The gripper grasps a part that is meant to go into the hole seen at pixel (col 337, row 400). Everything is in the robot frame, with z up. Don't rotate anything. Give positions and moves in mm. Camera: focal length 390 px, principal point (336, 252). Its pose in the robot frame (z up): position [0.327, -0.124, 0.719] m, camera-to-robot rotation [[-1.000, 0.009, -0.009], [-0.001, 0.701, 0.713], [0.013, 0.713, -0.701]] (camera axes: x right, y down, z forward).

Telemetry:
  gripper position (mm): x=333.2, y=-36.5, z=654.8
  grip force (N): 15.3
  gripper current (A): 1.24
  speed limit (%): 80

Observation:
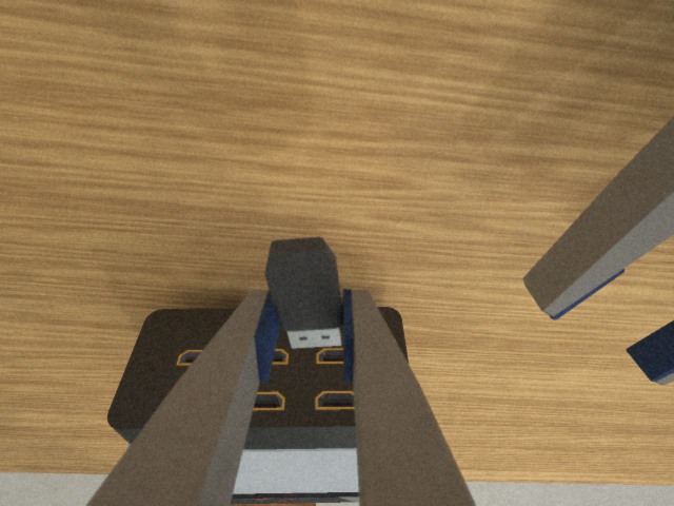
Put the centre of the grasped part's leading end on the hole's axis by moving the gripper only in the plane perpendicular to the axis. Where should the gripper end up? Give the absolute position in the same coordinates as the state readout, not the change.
x=327.2, y=-36.5, z=652.4
